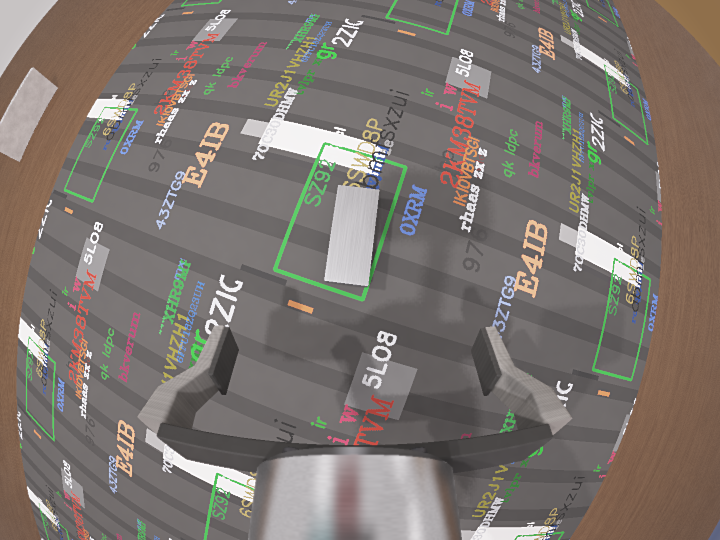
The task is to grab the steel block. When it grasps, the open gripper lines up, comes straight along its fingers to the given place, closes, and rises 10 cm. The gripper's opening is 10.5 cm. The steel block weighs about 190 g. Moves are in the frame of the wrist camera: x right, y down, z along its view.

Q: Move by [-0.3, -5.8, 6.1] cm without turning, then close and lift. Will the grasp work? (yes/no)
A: yes

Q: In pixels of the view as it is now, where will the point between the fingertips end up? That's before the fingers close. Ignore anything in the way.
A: [351, 224]

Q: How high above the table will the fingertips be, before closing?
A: 1.2 cm
